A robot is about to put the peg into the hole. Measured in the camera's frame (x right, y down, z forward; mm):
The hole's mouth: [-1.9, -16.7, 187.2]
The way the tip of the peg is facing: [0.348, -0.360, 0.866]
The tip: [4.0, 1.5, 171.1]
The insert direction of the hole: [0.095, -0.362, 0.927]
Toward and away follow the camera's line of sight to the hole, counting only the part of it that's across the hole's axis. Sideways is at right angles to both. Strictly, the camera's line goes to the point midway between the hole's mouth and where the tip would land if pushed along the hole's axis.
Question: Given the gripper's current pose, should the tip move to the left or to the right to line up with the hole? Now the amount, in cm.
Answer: left, 1.05 cm
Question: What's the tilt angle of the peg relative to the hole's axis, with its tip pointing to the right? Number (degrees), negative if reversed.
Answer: 14
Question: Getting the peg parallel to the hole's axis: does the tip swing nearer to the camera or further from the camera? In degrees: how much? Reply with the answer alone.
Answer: further, 5 degrees
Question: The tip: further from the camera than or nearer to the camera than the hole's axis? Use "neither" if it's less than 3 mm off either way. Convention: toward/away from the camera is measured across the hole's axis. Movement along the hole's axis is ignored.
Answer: further
